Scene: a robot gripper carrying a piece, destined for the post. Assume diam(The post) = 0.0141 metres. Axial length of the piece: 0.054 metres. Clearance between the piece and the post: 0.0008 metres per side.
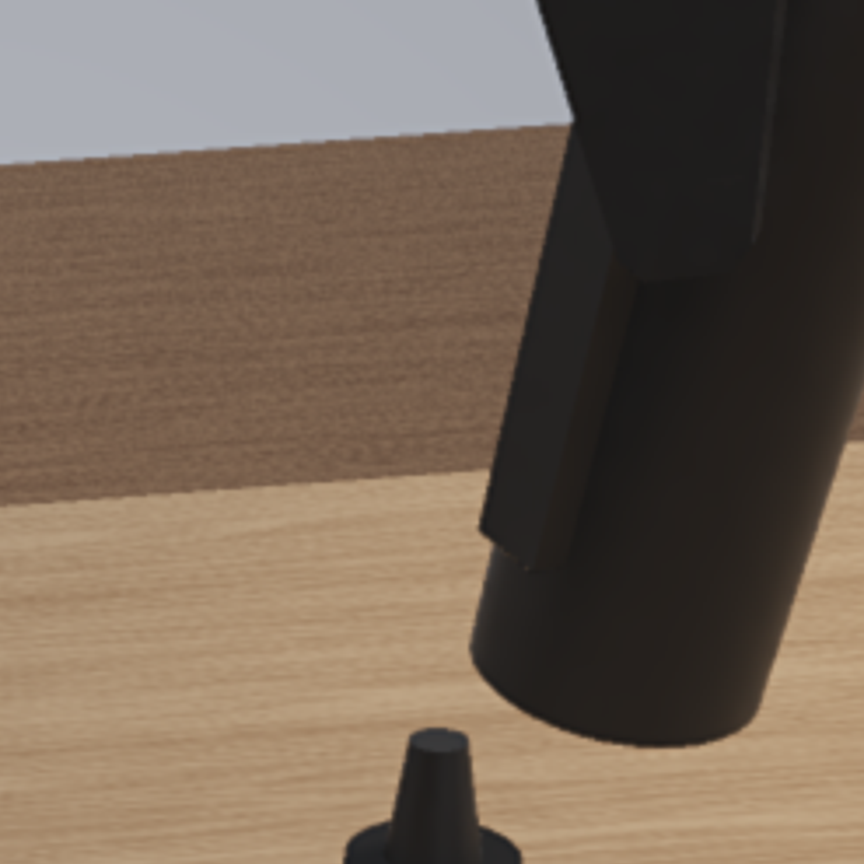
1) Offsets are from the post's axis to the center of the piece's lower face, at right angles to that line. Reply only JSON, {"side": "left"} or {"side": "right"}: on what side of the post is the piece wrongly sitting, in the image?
{"side": "right"}
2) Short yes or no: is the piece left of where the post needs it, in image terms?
No
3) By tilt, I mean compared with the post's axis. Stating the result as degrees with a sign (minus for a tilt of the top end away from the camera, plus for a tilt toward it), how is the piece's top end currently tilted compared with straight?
+7°
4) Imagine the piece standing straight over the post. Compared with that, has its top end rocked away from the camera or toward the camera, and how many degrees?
Toward the camera, 7 degrees.
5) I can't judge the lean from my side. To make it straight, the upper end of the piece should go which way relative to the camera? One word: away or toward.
away
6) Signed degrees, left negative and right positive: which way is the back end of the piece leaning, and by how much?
+9°
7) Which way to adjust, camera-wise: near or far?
Far.
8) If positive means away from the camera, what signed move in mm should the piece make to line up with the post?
+3.7 mm
